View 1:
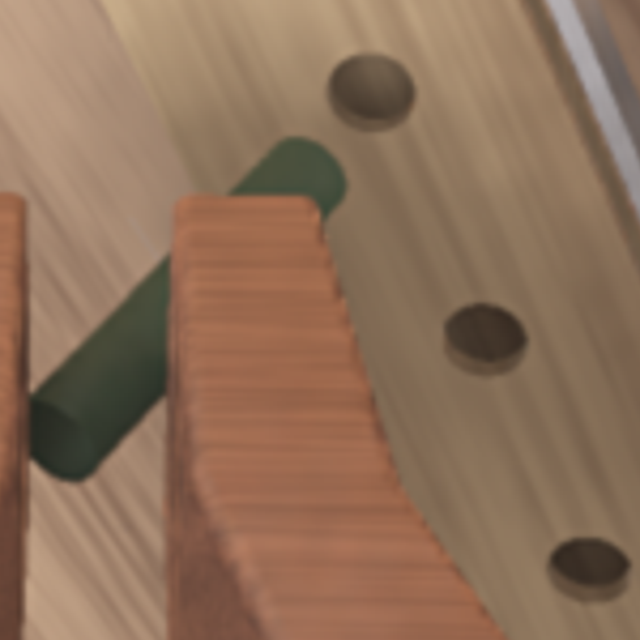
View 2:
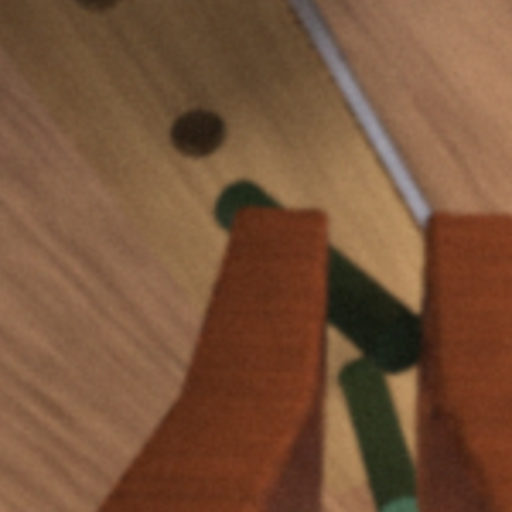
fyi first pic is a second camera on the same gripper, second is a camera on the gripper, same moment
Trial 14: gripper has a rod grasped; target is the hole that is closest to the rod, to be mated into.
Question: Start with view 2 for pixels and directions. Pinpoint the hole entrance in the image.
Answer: [198, 134]
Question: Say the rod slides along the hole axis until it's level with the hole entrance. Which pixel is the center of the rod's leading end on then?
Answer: [221, 132]
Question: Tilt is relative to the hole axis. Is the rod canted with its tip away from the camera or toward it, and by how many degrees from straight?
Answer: Tip away from the camera, 5°
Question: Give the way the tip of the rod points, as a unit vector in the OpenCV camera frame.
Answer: [-0.47, -0.37, 0.80]
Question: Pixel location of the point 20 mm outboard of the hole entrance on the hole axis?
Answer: [222, 251]
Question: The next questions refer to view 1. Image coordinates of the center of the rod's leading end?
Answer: [307, 174]
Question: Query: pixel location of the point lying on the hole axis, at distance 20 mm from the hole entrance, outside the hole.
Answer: [333, 234]
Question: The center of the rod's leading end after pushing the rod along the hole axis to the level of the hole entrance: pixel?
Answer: [334, 87]
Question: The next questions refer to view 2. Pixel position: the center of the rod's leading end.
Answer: [238, 205]
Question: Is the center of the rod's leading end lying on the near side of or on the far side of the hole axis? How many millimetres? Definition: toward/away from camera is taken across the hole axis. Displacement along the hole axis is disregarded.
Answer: 0.5 mm to the far side
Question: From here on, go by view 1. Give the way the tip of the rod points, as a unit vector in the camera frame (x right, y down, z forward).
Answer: [0.59, -0.49, 0.64]
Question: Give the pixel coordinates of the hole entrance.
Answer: [371, 92]
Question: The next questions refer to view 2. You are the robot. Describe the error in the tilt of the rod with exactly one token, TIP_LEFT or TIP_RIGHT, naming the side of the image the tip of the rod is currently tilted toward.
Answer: TIP_LEFT
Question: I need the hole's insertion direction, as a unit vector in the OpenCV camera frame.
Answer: [-0.14, -0.56, 0.81]
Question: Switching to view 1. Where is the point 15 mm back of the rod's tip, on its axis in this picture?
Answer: [184, 304]
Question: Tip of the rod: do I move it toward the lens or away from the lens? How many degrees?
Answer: Away from the lens, 12°
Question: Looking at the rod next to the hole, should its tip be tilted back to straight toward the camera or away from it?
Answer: Its tip should be tilted back away from the camera.
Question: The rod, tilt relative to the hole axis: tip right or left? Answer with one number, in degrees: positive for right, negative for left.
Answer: 18
